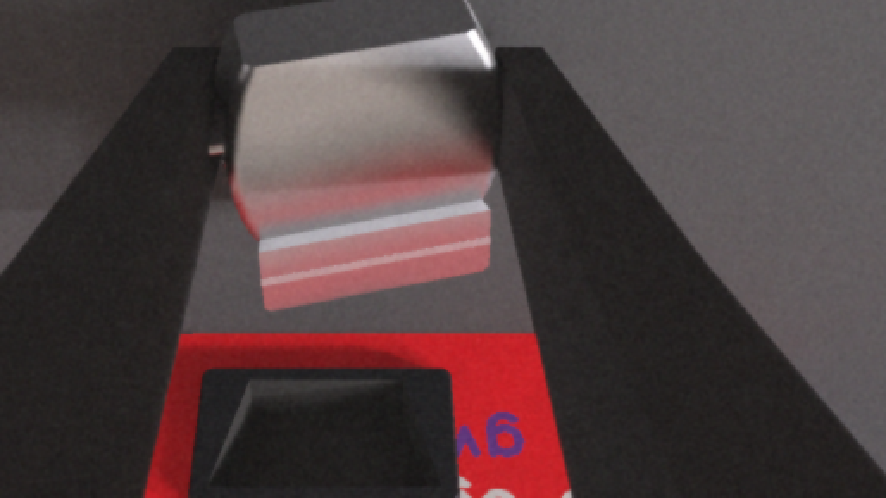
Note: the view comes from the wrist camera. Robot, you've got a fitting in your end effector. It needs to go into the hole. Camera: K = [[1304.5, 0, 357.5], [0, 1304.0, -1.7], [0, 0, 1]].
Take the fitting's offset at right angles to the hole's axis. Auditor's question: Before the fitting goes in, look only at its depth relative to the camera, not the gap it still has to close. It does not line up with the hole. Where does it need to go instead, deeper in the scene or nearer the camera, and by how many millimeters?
Nearer the camera, 6 mm
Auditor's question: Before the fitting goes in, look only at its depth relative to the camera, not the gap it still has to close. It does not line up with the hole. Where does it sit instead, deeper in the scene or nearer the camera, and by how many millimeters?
Deeper in the scene, 6 mm
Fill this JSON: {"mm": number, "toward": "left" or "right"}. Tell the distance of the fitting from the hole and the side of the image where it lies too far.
{"mm": 6, "toward": "right"}
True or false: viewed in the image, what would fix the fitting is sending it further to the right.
False
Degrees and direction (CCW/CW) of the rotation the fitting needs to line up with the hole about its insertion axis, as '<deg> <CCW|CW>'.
12 CW
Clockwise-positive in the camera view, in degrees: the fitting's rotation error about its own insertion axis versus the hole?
-12°
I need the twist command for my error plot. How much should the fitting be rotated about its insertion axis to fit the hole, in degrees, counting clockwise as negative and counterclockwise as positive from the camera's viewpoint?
-12°
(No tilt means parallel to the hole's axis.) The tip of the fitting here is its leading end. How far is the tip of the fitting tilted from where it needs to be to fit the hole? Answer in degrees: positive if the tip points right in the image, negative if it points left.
+2°
